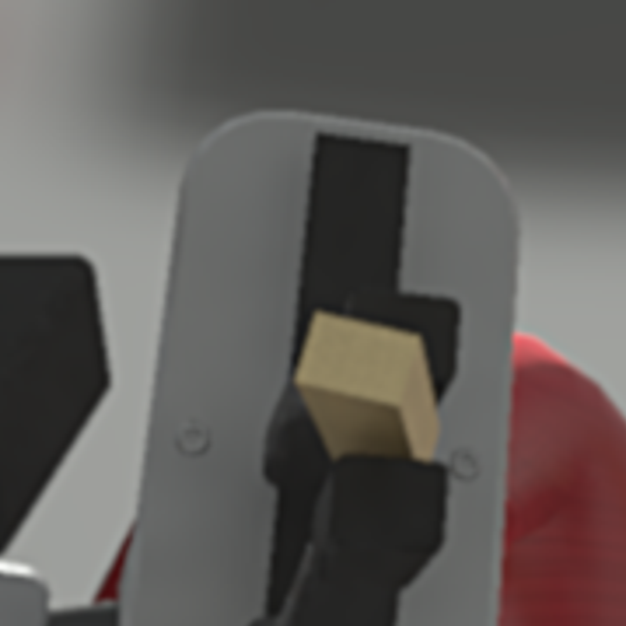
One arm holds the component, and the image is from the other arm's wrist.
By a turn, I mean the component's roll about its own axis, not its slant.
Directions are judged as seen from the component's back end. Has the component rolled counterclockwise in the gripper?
yes

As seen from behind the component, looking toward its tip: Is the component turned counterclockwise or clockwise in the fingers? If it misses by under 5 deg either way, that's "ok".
counterclockwise
